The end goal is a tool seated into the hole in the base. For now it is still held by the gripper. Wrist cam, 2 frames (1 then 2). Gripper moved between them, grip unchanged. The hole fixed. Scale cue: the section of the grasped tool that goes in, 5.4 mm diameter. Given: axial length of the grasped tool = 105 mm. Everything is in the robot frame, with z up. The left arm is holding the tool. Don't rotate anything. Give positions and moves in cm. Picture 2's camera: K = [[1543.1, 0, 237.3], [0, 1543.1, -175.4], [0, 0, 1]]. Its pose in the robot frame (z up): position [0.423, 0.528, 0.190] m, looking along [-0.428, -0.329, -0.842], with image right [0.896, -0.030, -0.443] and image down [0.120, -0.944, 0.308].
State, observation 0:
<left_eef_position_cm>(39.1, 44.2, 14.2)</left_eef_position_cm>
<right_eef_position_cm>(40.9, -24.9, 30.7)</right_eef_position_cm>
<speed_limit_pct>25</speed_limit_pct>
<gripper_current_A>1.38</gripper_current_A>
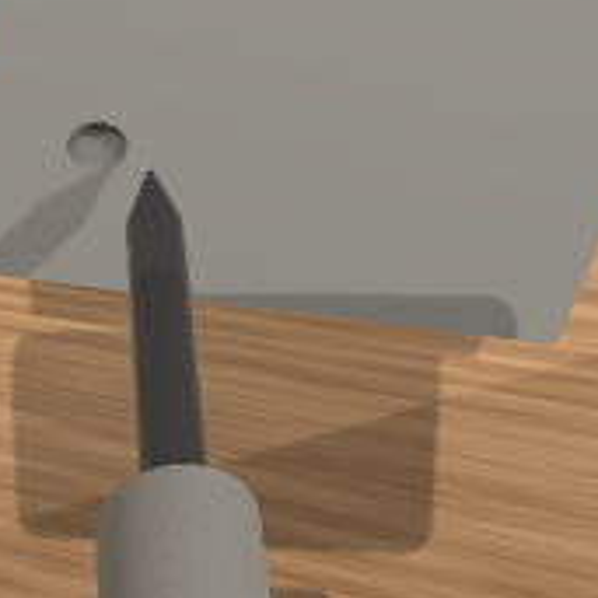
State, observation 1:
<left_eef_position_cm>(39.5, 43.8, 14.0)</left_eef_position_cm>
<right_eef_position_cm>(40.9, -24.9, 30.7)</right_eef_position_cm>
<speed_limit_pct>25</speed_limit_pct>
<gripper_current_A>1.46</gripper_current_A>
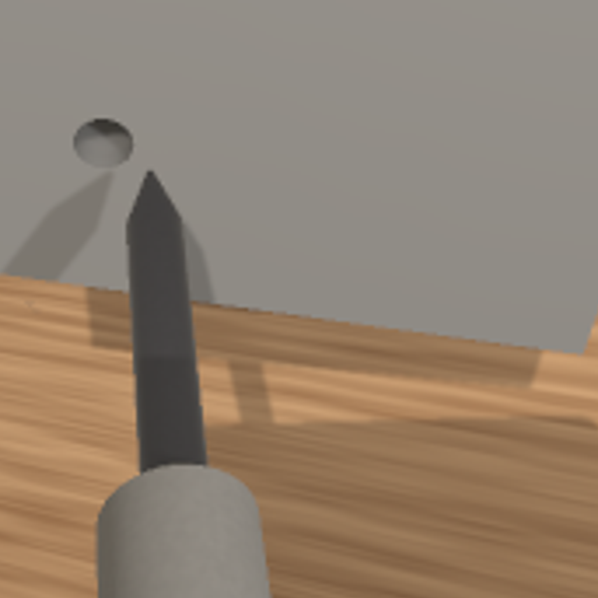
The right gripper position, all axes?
(40.9, -24.9, 30.7)
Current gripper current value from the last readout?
1.46 A
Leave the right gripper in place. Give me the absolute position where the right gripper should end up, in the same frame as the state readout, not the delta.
(40.9, -24.9, 30.7)
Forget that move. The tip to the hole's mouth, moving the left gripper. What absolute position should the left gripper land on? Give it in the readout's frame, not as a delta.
(38.7, 43.7, 13.5)
